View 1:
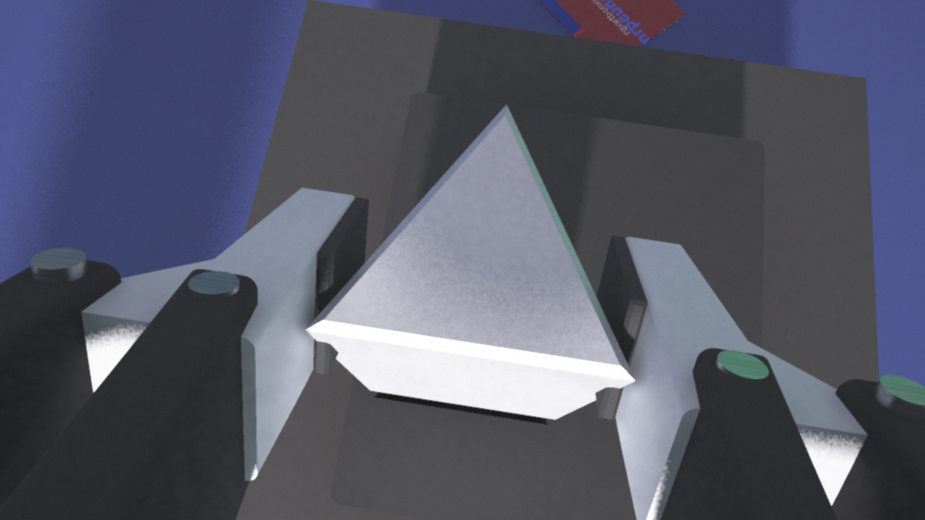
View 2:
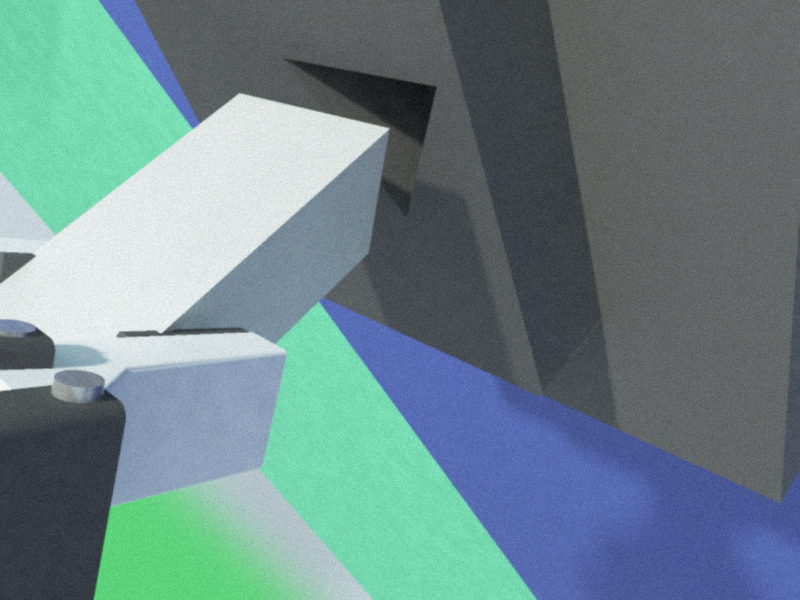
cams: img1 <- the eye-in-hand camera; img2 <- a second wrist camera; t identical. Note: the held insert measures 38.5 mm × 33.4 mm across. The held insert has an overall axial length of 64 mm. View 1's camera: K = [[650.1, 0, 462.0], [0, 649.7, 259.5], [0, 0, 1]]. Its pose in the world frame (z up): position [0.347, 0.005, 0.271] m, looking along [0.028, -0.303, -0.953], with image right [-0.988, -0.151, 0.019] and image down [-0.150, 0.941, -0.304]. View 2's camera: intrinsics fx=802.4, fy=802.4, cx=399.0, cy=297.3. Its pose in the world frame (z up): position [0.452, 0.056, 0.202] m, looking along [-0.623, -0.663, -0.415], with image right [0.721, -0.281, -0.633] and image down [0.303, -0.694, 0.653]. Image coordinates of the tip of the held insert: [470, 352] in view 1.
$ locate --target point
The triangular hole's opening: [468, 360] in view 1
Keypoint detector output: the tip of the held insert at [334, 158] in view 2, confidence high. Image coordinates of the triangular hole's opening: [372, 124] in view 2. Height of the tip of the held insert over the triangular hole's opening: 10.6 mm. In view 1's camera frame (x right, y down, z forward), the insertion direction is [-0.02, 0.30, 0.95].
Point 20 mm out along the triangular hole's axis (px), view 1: [471, 345]
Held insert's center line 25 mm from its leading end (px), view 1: [473, 328]
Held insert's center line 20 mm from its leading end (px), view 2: [256, 227]
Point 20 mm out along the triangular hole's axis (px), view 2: [298, 189]
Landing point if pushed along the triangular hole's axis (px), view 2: [372, 125]
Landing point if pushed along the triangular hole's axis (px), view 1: [468, 360]
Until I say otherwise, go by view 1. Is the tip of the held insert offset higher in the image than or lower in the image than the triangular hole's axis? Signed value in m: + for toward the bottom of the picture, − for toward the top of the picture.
0.000
